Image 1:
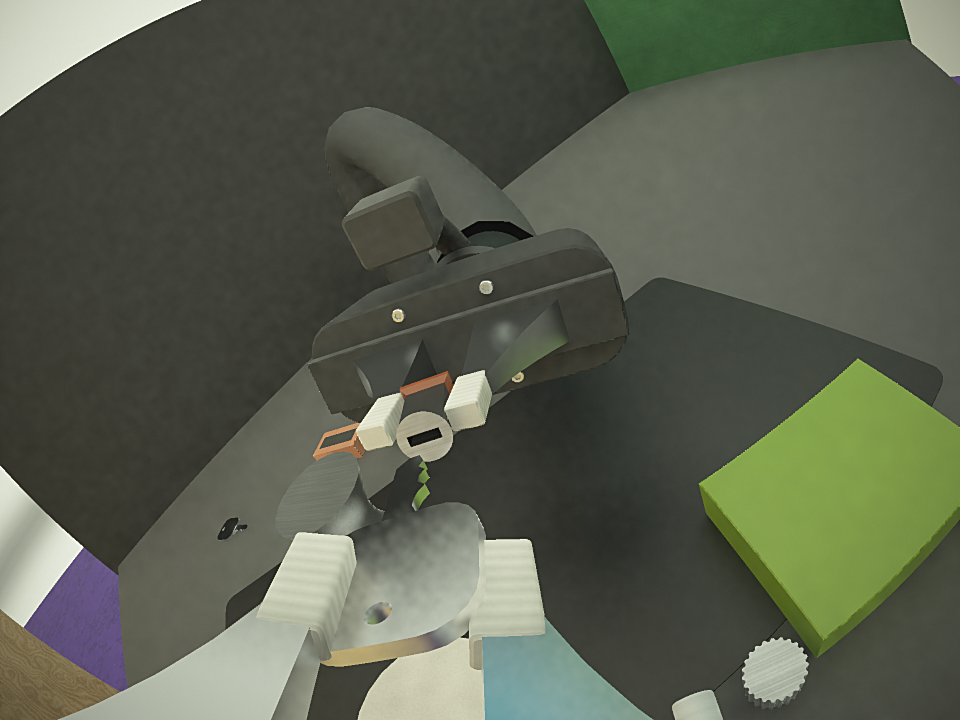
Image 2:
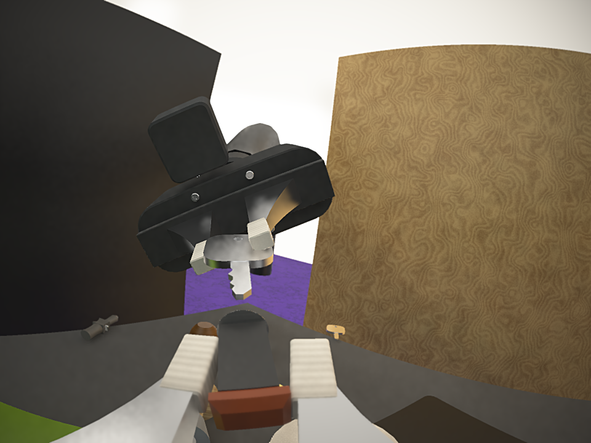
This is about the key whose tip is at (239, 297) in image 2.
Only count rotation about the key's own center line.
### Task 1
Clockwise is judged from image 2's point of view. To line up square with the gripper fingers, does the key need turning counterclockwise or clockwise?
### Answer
counterclockwise
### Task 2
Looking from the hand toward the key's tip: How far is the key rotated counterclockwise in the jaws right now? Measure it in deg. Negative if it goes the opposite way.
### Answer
+22
